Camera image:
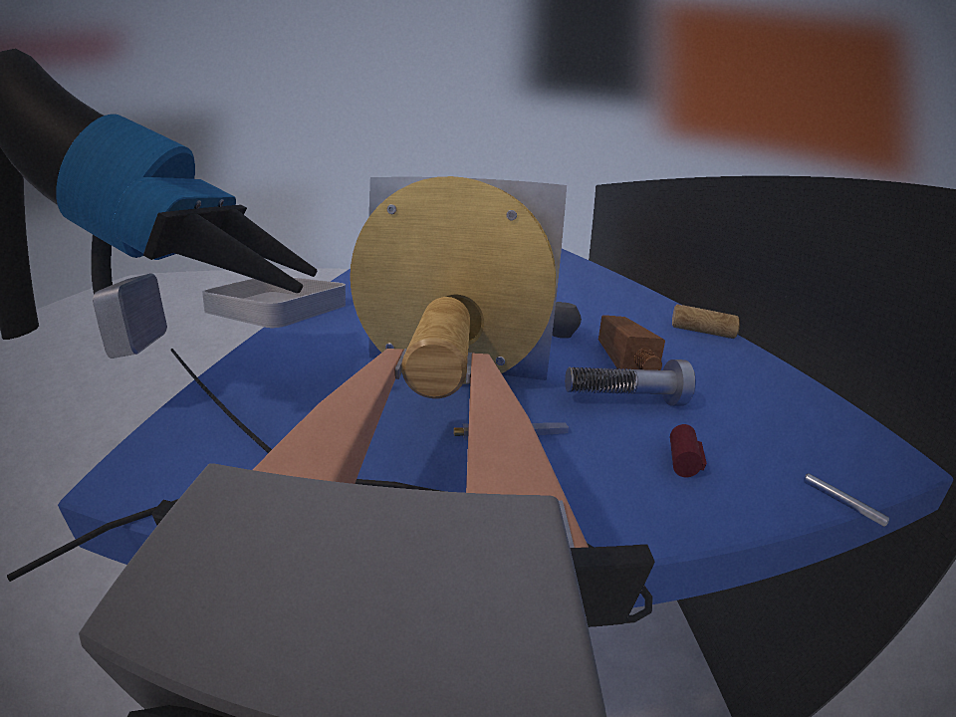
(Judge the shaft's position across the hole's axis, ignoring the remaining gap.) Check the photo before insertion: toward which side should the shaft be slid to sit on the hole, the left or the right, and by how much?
The right, 4.7 mm

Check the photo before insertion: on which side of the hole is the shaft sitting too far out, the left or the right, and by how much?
The left, 4.7 mm

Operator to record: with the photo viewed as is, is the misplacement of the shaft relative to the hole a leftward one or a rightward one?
Leftward

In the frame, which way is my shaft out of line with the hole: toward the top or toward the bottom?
top

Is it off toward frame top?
Yes

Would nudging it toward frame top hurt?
Yes

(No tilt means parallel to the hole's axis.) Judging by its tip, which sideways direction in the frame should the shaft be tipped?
Right

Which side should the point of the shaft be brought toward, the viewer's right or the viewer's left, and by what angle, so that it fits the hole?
The viewer's right, 10.8°

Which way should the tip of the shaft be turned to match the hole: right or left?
Right
